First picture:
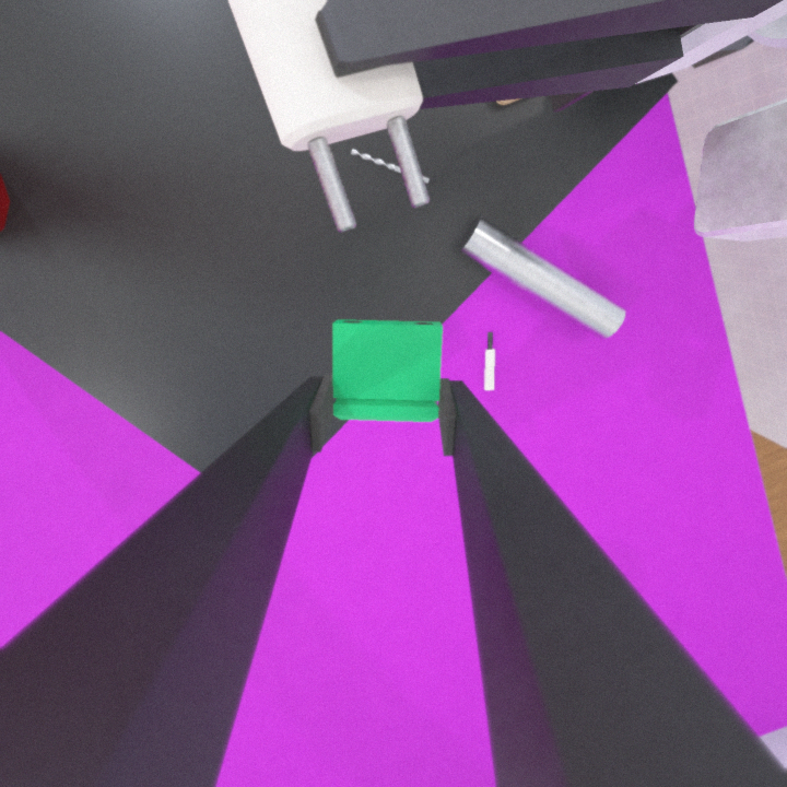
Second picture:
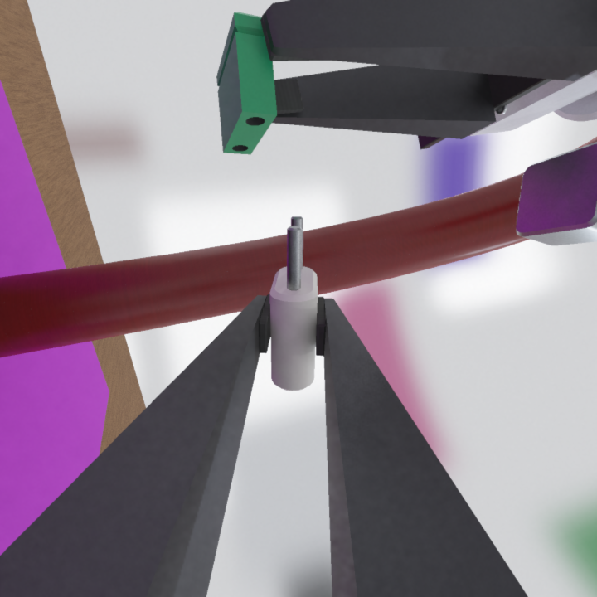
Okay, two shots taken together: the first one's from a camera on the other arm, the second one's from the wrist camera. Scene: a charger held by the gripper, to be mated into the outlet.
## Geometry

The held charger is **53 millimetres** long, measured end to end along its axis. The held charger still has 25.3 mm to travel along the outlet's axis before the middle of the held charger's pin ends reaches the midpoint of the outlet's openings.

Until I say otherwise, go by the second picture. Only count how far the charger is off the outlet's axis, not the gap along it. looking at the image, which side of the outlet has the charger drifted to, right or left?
right
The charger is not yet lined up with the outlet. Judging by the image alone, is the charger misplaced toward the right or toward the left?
Toward the right
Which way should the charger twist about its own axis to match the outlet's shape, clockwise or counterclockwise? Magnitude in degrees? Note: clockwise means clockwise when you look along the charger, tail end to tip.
24° clockwise
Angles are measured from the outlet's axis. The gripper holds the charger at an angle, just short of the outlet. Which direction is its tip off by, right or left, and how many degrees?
Right, 4 degrees
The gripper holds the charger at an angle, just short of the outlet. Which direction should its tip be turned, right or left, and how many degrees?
Left, 4 degrees
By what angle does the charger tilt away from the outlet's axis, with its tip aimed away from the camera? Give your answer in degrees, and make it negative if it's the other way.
-20
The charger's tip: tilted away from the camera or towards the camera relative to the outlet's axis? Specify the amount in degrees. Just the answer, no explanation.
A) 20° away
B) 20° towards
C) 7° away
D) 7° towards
B
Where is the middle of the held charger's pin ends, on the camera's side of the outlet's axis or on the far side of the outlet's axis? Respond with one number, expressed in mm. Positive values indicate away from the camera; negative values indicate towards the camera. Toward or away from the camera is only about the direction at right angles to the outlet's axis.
5.0
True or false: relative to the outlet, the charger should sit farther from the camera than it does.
False
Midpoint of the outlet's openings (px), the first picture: (388, 322)
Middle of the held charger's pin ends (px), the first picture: (385, 217)
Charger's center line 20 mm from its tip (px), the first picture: (354, 124)
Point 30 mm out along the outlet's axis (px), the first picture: (390, 203)
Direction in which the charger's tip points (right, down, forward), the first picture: [0.33, 0.91, 0.26]
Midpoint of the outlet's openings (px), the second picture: (247, 136)
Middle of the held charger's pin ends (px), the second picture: (295, 221)
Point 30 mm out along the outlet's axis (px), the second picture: (255, 237)
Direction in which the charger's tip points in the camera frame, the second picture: [0.02, -0.93, -0.36]
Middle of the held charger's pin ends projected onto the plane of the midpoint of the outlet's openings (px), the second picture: (289, 140)
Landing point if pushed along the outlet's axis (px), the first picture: (383, 329)
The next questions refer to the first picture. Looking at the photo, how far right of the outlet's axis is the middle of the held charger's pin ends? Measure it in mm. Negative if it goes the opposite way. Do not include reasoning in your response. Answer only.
-1.1
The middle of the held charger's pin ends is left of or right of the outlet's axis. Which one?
Left
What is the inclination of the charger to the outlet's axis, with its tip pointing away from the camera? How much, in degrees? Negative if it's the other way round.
2
